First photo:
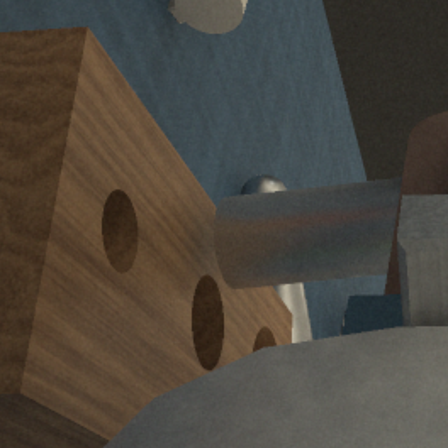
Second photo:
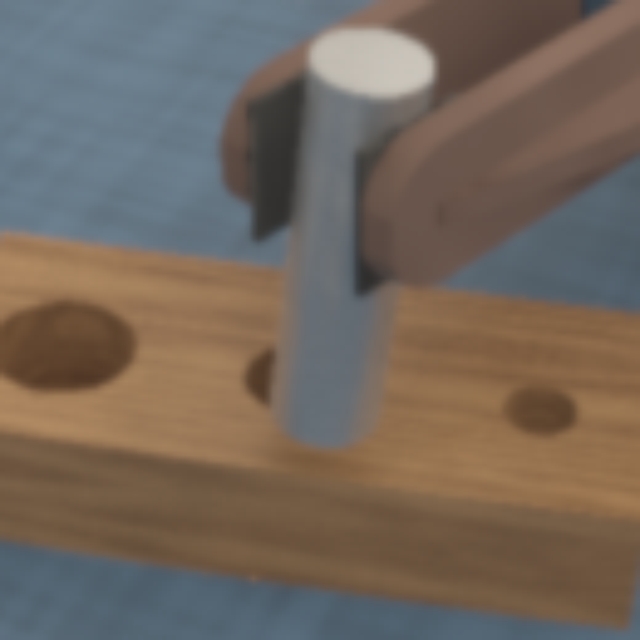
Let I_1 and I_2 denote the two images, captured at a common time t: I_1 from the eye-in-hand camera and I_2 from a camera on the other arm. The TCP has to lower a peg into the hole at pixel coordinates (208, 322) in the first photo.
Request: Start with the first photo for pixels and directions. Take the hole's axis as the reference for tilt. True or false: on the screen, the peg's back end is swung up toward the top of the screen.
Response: True
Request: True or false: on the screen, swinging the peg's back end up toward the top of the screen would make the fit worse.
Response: True
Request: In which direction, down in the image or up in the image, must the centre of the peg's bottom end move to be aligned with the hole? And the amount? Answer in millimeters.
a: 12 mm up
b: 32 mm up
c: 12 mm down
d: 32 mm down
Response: c
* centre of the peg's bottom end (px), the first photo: (231, 243)
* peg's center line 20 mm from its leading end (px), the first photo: (358, 229)
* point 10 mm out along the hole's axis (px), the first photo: (272, 318)
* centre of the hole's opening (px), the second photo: (298, 379)
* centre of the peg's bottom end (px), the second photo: (324, 410)
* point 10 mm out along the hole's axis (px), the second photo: (300, 321)
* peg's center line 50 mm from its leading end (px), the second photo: (368, 89)
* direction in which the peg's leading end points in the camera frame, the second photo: [-0.08, 0.82, 0.57]
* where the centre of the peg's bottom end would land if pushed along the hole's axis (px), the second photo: (323, 435)
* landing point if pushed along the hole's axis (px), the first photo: (204, 244)
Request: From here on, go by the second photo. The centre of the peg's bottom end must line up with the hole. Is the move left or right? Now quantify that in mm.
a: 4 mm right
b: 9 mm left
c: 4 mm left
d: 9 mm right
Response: c
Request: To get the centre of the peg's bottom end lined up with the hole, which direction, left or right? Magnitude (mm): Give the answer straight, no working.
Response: left, 4 mm
